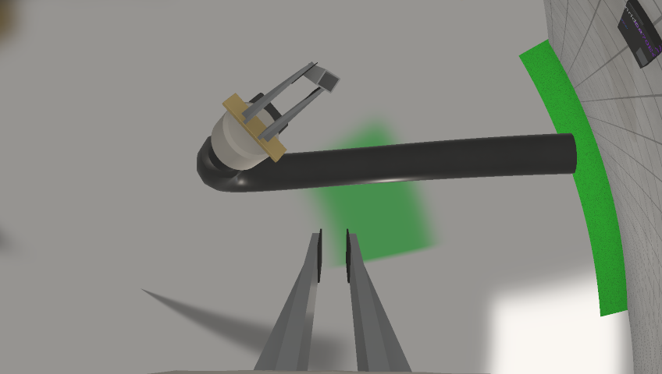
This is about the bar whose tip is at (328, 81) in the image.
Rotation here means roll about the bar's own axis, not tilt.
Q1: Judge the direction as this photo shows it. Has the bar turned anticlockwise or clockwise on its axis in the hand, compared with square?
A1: anticlockwise
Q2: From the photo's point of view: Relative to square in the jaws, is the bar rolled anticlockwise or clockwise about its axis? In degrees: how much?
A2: anticlockwise, 19°
